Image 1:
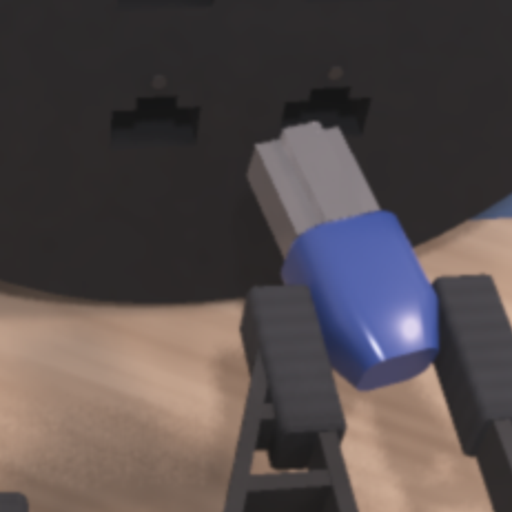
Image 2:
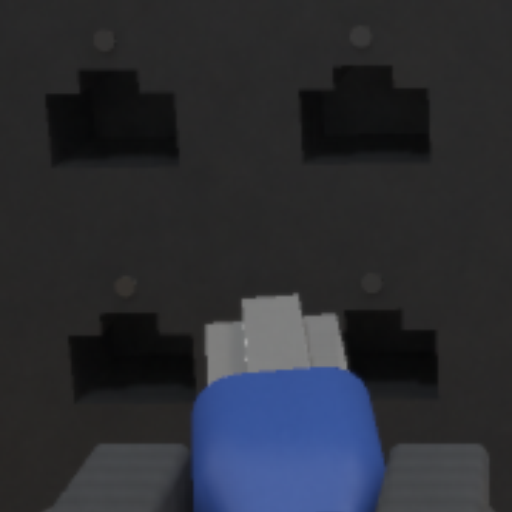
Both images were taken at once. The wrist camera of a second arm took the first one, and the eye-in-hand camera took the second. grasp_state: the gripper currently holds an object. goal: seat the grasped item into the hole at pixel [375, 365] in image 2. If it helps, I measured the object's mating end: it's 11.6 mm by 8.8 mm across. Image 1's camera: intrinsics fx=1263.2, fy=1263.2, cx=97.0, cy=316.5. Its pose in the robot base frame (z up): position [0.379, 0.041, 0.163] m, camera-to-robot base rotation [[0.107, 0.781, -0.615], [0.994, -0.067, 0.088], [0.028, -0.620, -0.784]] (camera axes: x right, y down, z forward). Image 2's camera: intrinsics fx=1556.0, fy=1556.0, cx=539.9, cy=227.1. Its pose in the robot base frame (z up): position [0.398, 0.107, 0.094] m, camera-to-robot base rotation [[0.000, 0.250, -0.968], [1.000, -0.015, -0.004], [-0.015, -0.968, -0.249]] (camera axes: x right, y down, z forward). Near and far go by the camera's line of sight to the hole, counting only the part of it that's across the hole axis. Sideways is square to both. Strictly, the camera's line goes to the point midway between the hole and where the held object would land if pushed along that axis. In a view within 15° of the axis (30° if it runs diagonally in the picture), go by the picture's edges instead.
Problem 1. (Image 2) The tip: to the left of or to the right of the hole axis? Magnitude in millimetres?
9.5 mm left

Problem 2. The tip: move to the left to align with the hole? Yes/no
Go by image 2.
No
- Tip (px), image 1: (291, 150)
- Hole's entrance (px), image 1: (324, 119)
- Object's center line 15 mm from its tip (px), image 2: (283, 434)
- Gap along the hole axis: 11.5 mm
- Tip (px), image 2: (273, 350)
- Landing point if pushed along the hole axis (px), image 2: (292, 312)
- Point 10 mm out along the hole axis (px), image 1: (340, 169)
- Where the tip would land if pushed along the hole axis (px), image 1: (274, 91)
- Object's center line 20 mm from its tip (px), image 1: (352, 276)

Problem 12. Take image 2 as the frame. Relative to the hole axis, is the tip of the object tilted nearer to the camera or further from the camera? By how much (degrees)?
4° nearer

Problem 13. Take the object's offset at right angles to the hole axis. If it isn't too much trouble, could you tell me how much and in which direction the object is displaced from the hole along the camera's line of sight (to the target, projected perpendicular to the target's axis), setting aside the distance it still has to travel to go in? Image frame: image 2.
2.1 mm toward the camera

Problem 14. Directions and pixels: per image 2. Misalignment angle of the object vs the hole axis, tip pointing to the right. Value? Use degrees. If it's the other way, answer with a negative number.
-15

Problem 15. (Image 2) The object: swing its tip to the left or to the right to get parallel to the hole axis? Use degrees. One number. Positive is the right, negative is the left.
+15
